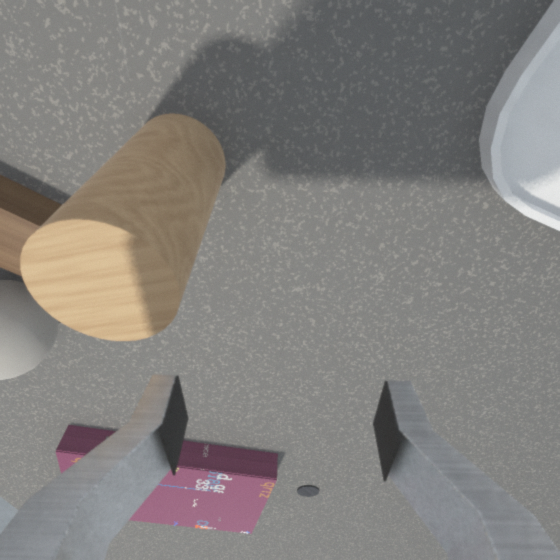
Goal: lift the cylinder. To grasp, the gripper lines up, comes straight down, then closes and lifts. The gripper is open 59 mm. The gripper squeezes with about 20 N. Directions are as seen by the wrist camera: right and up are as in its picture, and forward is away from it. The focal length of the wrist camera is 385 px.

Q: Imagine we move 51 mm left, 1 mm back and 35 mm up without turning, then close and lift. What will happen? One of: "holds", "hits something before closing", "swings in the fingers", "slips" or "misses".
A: holds

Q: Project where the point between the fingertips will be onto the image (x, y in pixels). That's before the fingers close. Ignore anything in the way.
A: (111, 283)

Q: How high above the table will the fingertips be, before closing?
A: 99 mm

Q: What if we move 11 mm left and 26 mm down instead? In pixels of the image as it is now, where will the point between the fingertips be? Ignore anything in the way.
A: (246, 487)

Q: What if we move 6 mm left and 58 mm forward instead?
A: (267, 360)

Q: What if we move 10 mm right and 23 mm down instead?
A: (312, 476)

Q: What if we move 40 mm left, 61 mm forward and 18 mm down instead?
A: (194, 397)
